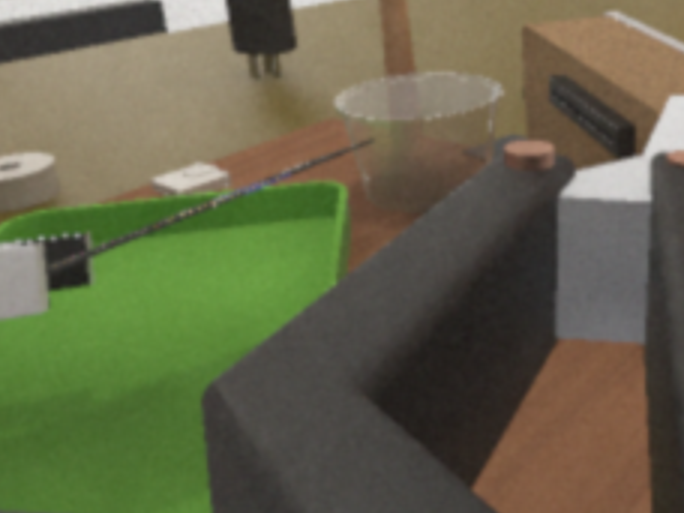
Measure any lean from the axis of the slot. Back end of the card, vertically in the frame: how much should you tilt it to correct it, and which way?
13.5°, up
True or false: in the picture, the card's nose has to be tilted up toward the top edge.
False
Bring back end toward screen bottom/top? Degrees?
Toward screen top, 13.5°
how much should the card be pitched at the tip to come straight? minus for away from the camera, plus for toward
+15.7°
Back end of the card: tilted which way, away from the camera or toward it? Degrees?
Toward the camera, 15.7°
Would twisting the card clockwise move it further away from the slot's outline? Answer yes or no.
No
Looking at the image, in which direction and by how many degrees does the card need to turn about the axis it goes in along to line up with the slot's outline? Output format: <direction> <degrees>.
clockwise 21.3
